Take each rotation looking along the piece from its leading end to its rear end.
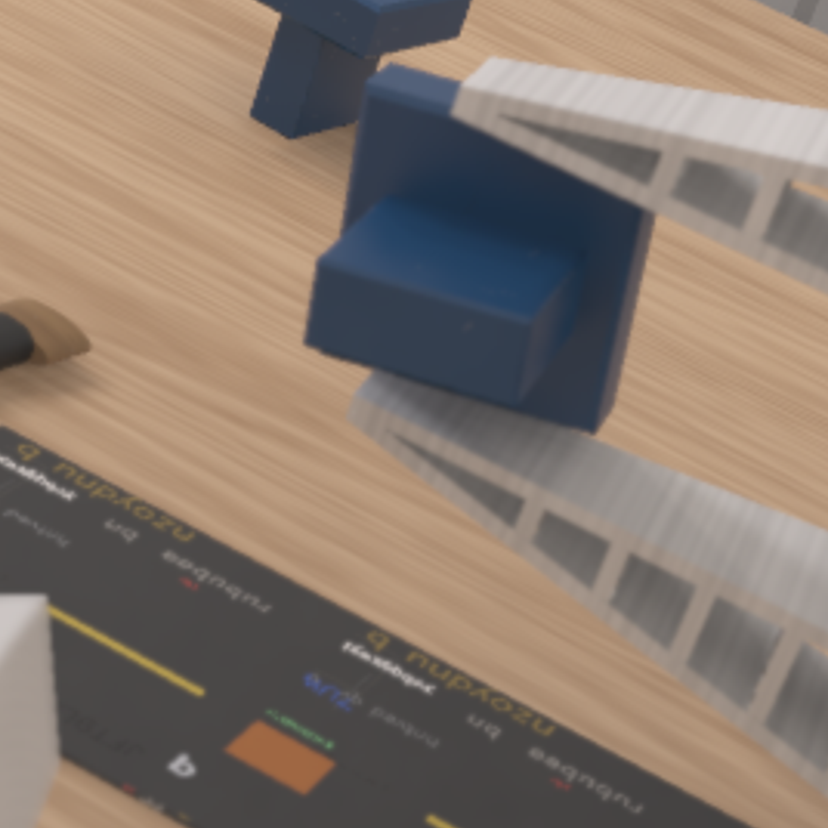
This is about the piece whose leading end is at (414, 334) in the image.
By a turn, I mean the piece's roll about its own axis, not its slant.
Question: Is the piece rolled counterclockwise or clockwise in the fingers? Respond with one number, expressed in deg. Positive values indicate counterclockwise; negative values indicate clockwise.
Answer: 8.8
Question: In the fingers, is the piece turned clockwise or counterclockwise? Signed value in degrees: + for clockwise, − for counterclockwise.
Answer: -8.8
